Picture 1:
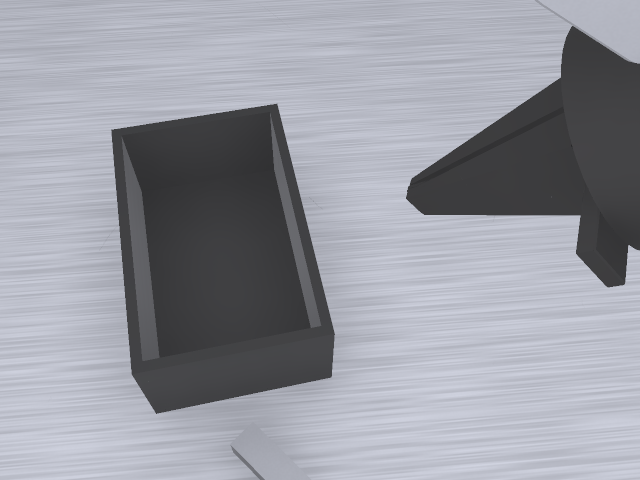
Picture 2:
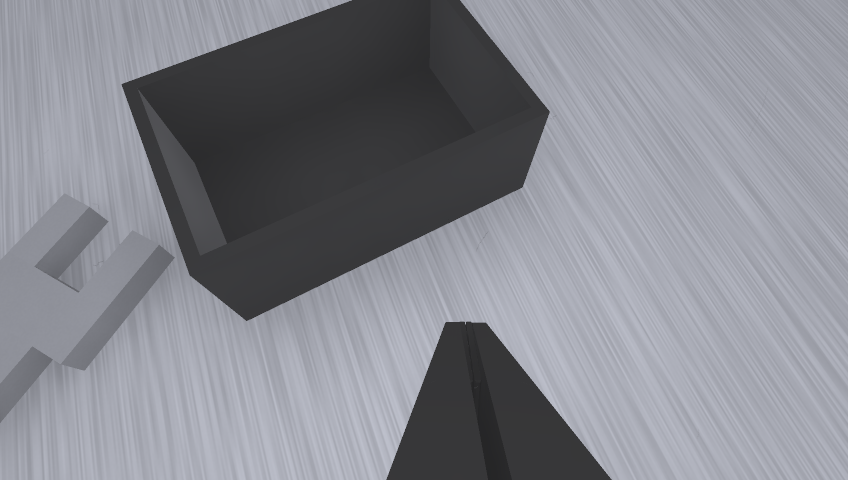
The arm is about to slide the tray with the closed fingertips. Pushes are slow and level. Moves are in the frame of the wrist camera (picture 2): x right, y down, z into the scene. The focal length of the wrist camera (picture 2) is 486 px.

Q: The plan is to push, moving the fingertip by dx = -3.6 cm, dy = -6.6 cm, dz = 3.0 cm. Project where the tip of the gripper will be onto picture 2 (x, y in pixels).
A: [341, 111]

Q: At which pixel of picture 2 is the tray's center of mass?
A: [345, 149]

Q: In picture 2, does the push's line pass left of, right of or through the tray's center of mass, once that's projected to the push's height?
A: Through it

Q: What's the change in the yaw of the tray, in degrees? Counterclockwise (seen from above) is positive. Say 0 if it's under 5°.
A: 0

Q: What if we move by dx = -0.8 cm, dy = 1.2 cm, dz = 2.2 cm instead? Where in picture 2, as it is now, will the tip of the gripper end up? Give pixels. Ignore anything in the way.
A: [431, 366]
